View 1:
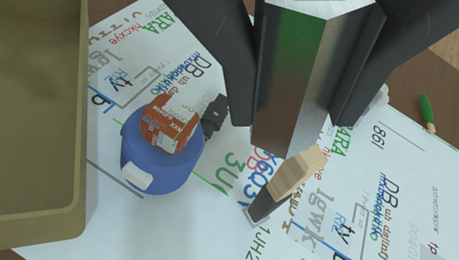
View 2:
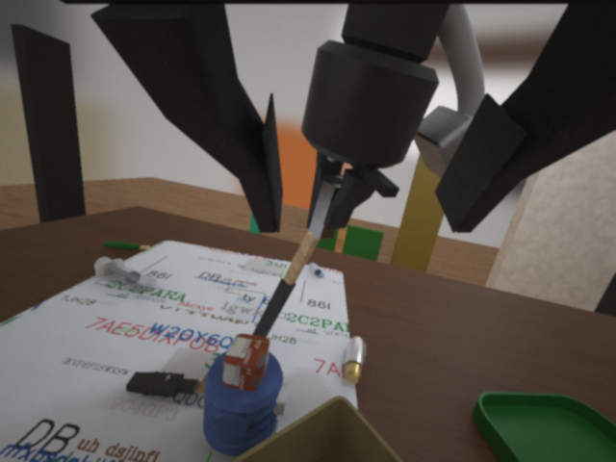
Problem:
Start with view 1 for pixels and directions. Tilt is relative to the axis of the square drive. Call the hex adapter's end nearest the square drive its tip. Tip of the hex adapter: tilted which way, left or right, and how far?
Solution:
2° to the right

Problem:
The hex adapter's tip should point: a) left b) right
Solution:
a

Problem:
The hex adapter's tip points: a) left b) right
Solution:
b

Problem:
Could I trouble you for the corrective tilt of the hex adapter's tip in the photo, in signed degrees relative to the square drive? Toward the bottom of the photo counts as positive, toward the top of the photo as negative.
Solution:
-13°

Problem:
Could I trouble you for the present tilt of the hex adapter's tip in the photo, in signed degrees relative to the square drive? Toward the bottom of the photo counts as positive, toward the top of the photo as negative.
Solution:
+13°

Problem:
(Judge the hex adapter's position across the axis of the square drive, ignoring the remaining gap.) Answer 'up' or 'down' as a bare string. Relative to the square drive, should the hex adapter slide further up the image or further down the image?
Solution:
down

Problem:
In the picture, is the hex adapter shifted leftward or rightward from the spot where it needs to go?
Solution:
It's shifted leftward.

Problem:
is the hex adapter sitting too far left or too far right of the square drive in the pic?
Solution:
too far left

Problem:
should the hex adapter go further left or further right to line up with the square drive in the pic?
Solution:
further right

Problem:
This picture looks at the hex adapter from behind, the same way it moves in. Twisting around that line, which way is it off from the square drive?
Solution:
Clockwise.
